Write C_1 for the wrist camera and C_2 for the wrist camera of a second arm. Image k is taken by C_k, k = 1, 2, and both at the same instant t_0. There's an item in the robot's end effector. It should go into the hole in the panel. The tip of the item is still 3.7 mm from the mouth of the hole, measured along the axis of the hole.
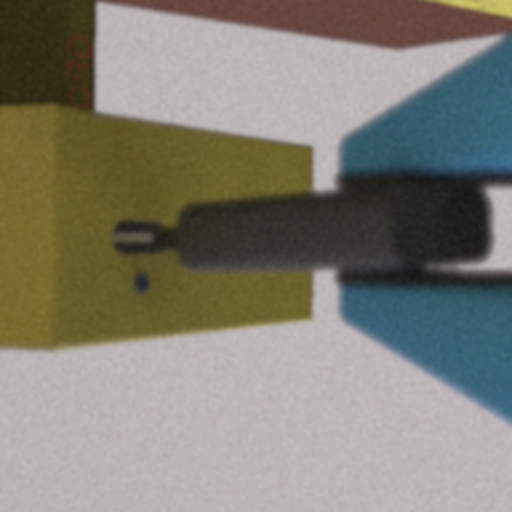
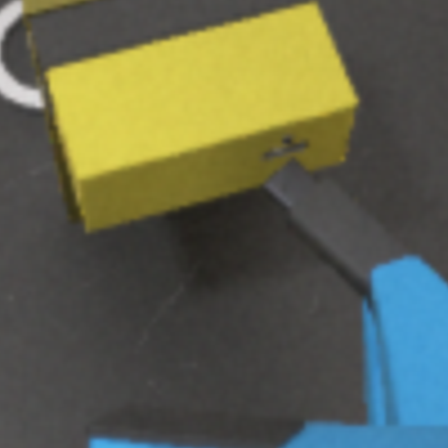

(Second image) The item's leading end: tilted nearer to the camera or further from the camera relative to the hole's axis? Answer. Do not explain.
nearer

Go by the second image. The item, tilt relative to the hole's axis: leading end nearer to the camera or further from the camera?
nearer

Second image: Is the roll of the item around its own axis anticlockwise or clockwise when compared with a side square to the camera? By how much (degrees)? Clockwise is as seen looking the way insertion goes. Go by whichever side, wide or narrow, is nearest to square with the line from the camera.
Hard to tell from this view: probably between 29° clockwise and 15° anticlockwise. I'd look again from closer, or from another side.

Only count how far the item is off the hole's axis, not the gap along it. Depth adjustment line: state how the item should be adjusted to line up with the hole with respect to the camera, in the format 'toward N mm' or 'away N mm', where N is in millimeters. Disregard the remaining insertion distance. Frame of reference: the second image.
away 1 mm

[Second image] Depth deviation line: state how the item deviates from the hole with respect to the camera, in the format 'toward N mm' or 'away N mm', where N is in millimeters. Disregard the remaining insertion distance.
toward 1 mm

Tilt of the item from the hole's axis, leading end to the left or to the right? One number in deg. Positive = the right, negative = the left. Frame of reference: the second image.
-26

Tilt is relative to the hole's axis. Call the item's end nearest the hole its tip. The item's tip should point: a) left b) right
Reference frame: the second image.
b
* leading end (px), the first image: (188, 239)
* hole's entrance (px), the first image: (140, 237)
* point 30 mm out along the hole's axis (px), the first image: (424, 237)
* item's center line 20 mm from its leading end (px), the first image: (306, 232)
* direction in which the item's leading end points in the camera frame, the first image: [-0.66, 0.05, 0.75]
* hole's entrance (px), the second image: (284, 150)
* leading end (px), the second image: (277, 172)
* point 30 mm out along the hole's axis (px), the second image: (342, 303)
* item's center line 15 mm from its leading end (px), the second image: (340, 229)
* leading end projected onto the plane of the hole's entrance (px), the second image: (270, 154)
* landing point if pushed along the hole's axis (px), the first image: (156, 239)
